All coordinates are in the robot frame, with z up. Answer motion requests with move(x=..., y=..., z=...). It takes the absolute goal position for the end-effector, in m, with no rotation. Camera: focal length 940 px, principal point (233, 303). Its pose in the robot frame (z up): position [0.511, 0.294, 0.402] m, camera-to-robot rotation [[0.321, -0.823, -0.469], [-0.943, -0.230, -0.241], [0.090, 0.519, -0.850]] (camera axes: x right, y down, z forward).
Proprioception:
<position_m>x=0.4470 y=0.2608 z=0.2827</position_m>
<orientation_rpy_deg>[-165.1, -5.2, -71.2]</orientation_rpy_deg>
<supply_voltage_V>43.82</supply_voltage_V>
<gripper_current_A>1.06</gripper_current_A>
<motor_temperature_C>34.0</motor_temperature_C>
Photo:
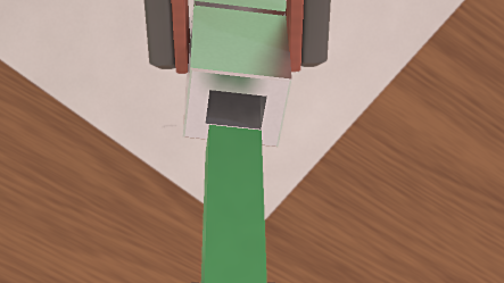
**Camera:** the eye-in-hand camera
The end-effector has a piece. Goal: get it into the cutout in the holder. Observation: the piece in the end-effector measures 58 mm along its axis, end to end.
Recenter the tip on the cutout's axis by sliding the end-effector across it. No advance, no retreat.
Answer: move(x=0.4468, y=0.2602, z=0.2826)
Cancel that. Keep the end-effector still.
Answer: move(x=0.4470, y=0.2608, z=0.2827)
